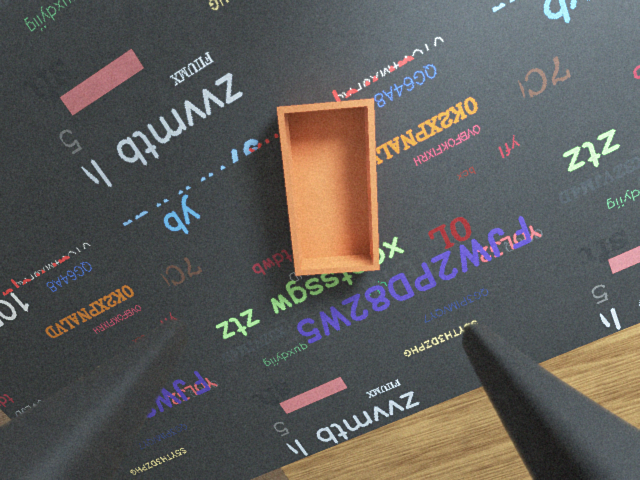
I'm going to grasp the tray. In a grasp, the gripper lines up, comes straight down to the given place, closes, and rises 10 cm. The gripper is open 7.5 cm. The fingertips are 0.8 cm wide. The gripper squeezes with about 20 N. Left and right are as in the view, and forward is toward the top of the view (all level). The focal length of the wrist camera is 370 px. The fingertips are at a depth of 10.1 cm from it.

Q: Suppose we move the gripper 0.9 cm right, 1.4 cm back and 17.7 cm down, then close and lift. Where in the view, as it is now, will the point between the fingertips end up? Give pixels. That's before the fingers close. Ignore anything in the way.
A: (337, 214)

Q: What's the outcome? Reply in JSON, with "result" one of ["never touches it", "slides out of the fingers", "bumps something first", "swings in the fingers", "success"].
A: {"result": "success"}

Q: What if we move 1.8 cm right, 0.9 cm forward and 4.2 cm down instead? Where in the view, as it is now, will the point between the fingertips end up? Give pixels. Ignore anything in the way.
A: (374, 250)

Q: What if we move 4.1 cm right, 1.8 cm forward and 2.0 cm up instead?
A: (524, 315)

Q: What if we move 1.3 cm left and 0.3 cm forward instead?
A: (275, 321)

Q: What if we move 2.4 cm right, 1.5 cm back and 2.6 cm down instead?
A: (392, 329)
